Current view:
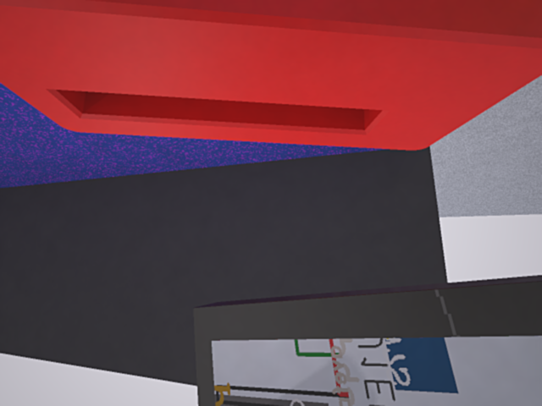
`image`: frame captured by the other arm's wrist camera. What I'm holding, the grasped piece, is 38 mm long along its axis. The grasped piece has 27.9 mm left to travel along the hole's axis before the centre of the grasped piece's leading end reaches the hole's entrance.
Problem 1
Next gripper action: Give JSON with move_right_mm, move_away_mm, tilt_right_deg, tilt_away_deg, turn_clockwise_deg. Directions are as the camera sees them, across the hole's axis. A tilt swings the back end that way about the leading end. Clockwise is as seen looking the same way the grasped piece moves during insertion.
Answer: {"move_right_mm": -19.5, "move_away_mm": 2.1, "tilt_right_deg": -8, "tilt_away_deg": 2, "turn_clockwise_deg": 31}
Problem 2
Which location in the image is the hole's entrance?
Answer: (226, 114)
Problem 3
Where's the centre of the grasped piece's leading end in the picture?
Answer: (353, 292)
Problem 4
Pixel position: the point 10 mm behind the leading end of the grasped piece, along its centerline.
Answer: (368, 374)
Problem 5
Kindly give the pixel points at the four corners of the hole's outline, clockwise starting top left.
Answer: (52, 91), (384, 112), (365, 133), (81, 116)
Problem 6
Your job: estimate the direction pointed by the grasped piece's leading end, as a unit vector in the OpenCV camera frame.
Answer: [-0.12, -0.96, 0.25]
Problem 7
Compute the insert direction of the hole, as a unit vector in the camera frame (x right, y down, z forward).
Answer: [0.03, -0.98, 0.21]
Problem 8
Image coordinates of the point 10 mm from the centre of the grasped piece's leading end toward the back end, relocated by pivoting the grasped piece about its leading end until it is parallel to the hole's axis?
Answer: (356, 373)
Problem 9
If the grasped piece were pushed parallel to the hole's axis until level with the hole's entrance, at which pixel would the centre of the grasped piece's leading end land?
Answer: (346, 107)
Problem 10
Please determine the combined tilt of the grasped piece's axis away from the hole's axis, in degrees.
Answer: 9°
